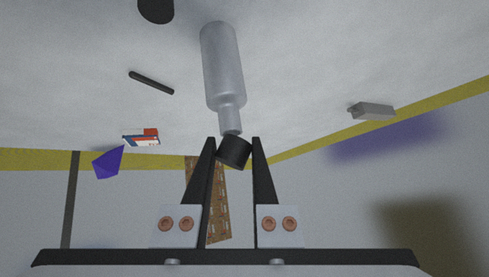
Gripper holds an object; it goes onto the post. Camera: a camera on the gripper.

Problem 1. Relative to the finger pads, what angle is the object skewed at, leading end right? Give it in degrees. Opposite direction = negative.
24
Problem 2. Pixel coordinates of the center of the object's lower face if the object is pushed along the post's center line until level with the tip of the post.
(237, 130)
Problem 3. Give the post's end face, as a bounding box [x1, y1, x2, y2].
[220, 129, 242, 138]
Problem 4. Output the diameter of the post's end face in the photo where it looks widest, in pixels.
22 px
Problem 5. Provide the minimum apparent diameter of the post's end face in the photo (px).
8 px
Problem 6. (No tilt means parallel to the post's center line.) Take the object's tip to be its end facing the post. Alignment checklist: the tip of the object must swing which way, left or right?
left
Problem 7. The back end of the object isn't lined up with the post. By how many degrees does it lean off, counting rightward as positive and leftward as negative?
-32°
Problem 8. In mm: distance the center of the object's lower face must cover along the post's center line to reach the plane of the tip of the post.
7.3 mm
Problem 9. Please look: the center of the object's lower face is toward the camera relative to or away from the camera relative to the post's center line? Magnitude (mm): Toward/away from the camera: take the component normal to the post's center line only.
Toward, 5.4 mm
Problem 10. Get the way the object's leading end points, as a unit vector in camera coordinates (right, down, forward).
[0.40, -0.87, 0.29]
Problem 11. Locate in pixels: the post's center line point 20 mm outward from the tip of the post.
(235, 164)
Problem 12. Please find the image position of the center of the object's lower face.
(238, 141)
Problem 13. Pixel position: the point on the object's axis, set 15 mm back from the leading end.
(228, 163)
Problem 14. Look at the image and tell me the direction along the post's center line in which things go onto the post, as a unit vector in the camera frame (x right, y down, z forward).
[-0.15, -0.94, 0.32]
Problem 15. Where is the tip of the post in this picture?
(231, 134)
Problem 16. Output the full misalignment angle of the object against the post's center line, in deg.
32°
